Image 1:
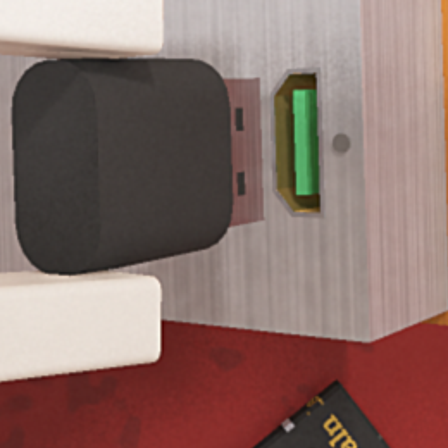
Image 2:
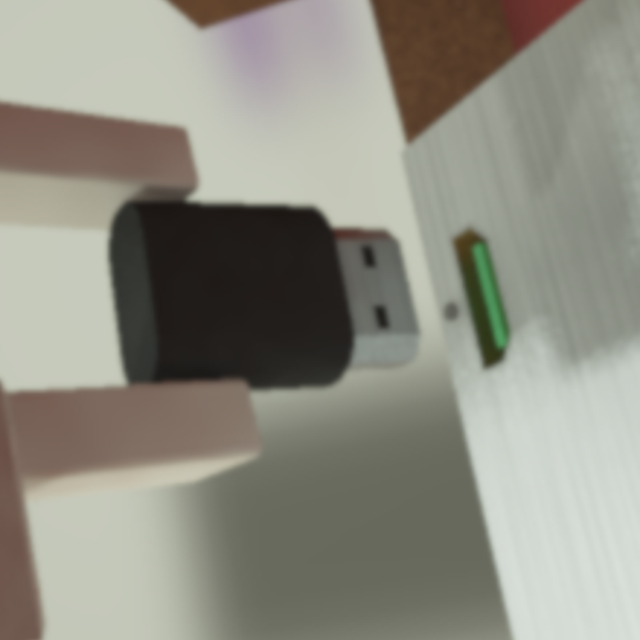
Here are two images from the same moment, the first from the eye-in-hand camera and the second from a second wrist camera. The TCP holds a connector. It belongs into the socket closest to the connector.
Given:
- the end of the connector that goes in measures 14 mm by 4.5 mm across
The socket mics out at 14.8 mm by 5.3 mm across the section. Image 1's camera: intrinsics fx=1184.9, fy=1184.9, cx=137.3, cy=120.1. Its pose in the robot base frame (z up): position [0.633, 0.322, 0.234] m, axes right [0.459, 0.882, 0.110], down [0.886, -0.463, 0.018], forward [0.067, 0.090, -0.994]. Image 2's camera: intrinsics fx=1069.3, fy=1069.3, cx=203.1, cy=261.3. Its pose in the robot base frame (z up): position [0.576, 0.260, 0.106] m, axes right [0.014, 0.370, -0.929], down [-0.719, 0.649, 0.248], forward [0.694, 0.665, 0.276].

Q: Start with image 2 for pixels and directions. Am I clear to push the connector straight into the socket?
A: Yes. It's lined up and straight, so push it straight in.
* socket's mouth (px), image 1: x=296, y=142
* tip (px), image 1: x=243, y=149
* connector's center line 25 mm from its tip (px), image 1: x=83, y=165
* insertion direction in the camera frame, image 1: [0.61, -0.04, 0.79]
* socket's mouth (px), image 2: x=483, y=294
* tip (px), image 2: x=399, y=294
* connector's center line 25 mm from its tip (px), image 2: x=168, y=296
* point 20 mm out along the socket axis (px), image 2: x=317, y=295
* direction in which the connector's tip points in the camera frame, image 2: [0.91, 0.01, 0.42]
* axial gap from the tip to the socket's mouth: 10.5 mm
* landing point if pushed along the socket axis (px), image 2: x=483, y=294
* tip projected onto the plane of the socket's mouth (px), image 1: x=296, y=143
